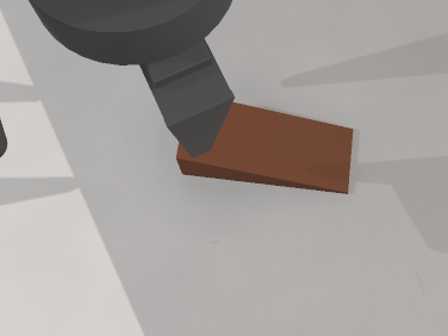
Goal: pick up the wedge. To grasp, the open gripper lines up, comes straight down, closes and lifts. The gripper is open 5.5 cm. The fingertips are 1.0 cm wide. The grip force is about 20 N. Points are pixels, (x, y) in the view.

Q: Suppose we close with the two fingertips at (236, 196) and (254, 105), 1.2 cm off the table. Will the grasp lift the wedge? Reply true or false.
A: true
